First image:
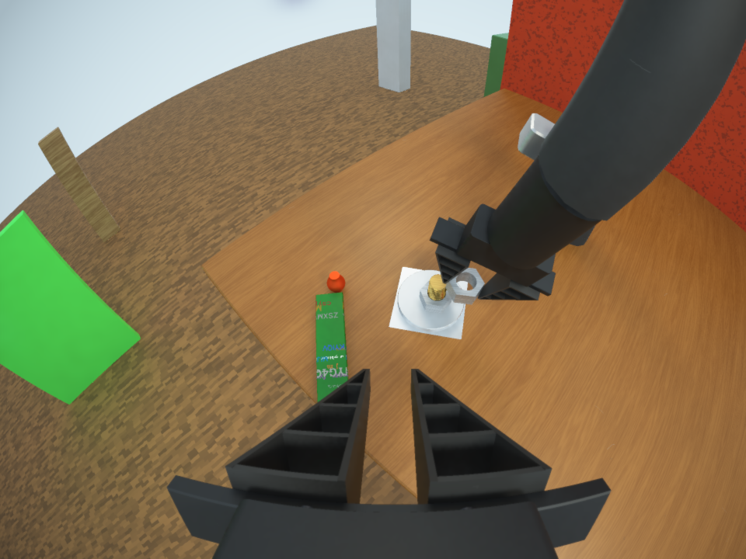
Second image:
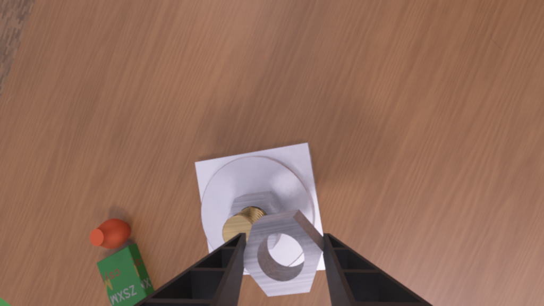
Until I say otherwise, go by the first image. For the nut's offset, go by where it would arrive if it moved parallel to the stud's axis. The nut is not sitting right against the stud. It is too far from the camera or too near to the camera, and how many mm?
Too near to the camera, by 4 mm.

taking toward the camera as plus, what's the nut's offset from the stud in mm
+4 mm

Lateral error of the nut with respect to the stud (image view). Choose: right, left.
Right
